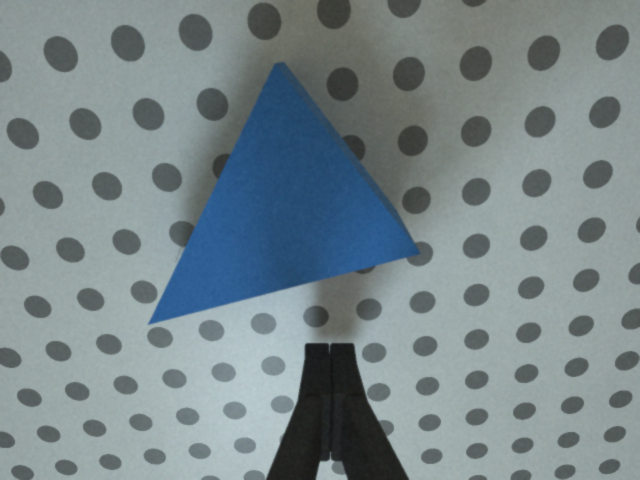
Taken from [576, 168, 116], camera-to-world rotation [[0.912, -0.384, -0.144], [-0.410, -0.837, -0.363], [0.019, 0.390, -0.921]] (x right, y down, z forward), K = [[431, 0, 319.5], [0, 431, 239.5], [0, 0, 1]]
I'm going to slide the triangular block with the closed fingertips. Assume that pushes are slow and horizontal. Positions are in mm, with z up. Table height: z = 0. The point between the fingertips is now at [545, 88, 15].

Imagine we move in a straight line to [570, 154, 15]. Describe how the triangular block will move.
It slides, and turns counterclockwise by about 40° (seen from above).

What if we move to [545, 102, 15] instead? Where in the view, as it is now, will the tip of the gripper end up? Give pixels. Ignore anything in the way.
[306, 338]
